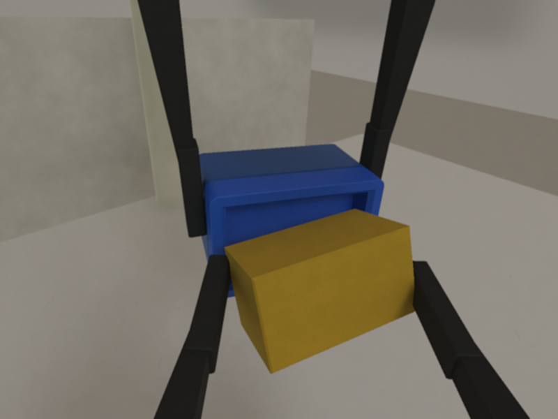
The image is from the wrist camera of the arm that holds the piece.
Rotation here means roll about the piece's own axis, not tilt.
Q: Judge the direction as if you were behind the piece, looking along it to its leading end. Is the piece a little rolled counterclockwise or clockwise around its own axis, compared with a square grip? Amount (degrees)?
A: 13 deg counterclockwise
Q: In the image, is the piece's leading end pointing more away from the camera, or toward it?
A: Away
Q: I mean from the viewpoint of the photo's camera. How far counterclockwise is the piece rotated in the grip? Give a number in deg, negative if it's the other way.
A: 13
